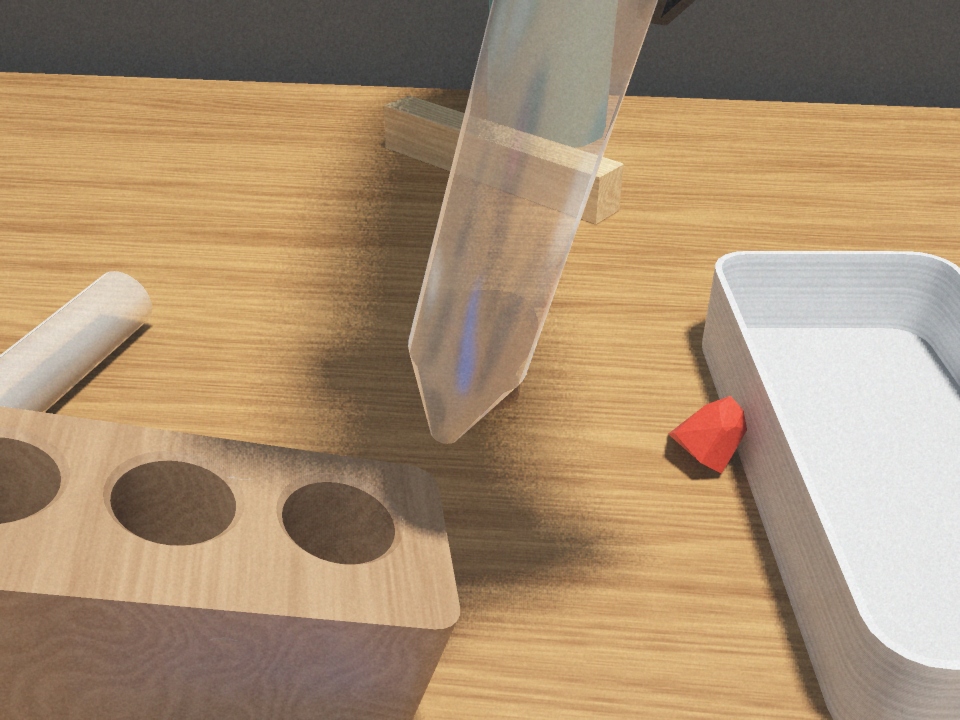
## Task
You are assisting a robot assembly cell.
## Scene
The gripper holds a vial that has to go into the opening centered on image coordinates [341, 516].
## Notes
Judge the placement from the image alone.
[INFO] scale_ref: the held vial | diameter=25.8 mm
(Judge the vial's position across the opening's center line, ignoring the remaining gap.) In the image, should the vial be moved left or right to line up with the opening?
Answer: Left
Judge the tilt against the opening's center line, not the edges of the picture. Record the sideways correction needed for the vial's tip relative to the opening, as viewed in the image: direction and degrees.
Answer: Left, 3.5°
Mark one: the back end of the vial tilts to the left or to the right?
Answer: left
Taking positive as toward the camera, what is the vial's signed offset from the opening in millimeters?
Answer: -8.9 mm
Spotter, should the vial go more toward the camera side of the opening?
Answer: Yes
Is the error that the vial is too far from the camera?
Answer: Yes
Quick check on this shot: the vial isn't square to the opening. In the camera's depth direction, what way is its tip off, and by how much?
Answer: Away from the camera, 6.1°
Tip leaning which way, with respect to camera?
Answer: Away from the camera.
